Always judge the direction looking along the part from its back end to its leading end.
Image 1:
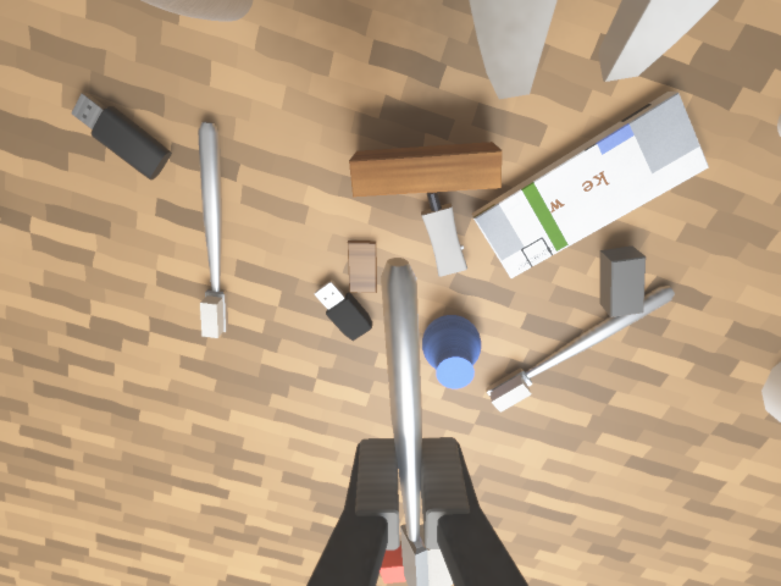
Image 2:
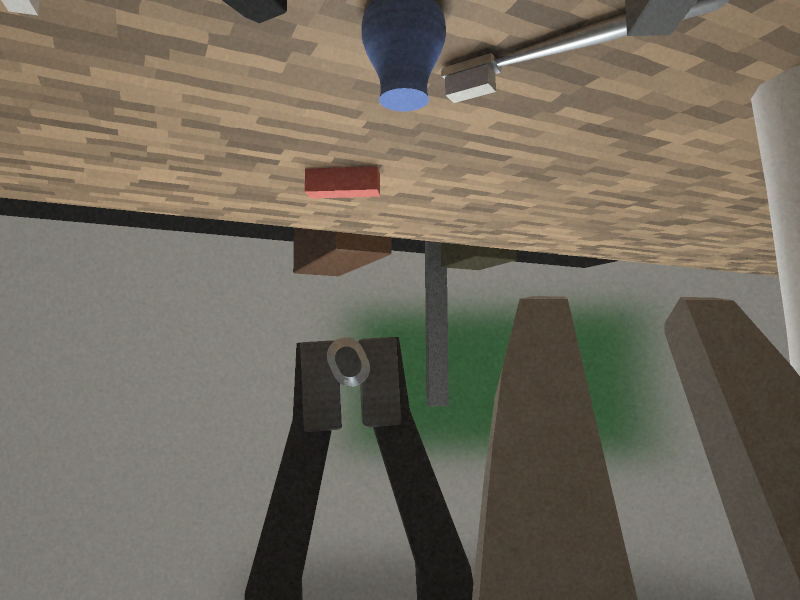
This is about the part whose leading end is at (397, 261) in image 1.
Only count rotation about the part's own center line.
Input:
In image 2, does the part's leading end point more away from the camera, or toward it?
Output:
Toward

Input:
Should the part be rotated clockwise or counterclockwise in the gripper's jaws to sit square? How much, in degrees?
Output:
Counterclockwise, 22°
